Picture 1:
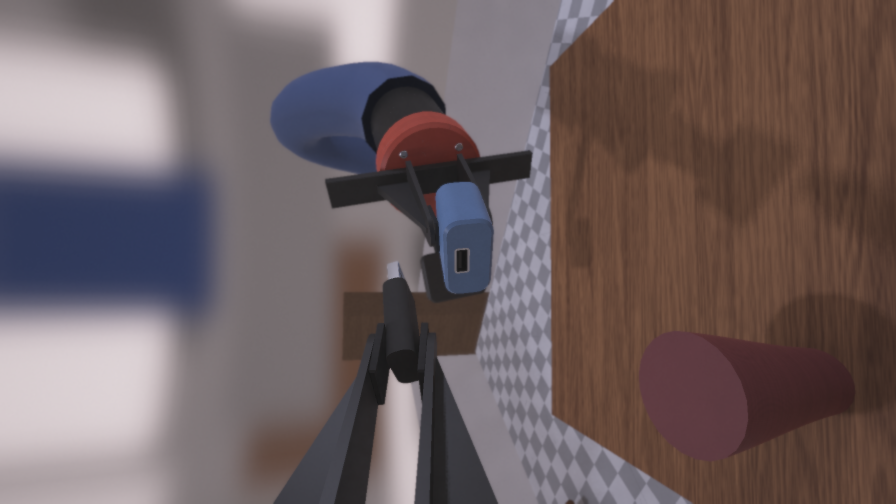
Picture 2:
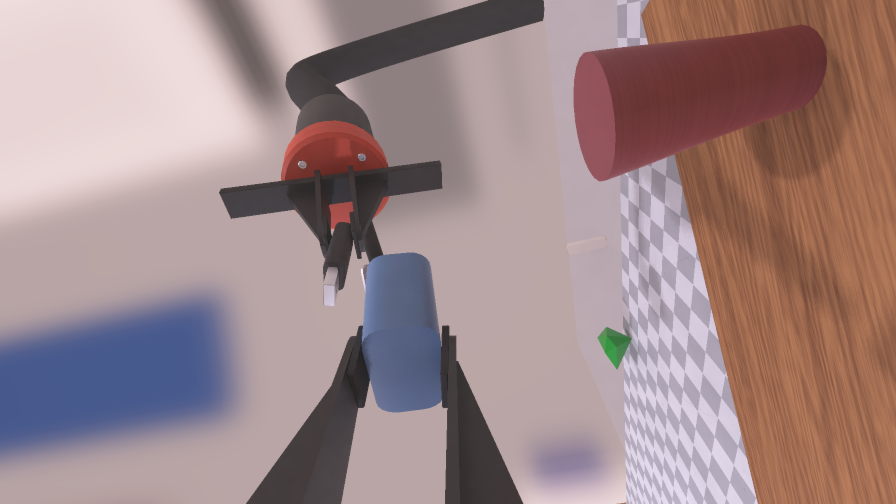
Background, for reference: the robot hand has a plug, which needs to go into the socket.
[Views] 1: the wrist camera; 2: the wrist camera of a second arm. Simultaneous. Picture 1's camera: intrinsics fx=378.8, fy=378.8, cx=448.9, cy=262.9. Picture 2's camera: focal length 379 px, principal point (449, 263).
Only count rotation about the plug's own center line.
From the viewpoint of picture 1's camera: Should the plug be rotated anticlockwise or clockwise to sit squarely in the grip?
clockwise
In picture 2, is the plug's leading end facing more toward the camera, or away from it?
toward
